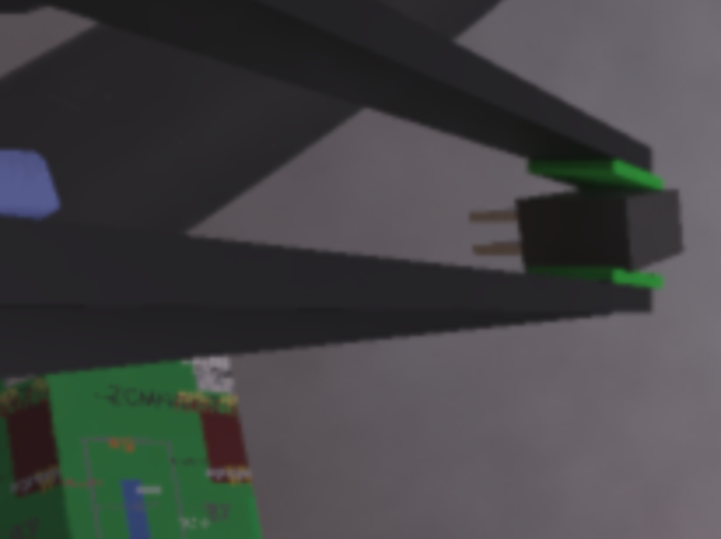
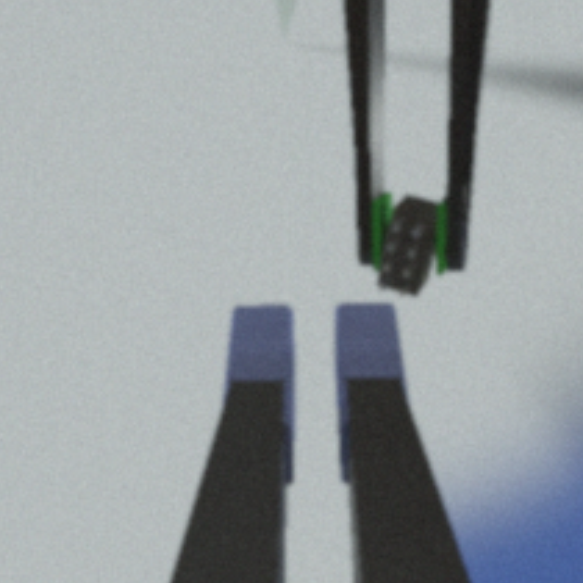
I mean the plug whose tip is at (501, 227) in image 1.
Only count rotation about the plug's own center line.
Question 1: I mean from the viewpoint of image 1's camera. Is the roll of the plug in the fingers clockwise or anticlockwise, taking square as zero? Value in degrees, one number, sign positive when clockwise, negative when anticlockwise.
-12.6
